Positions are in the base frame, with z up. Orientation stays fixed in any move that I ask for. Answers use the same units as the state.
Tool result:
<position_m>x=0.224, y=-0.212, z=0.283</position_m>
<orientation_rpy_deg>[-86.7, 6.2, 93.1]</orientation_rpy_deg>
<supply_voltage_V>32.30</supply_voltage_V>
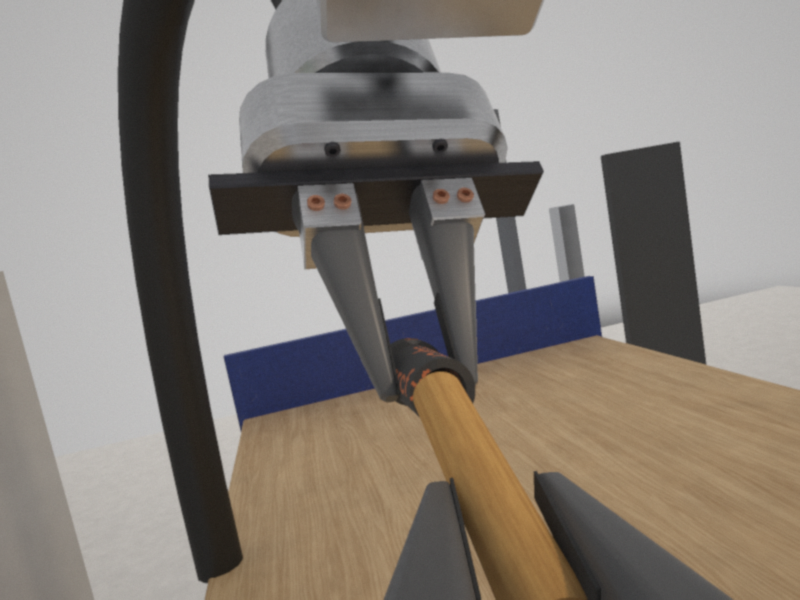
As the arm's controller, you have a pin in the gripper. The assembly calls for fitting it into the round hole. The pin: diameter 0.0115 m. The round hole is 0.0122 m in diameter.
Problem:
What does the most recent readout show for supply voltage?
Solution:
32.30 V
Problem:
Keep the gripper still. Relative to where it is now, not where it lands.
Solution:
x=0.000, y=0.000, z=0.000
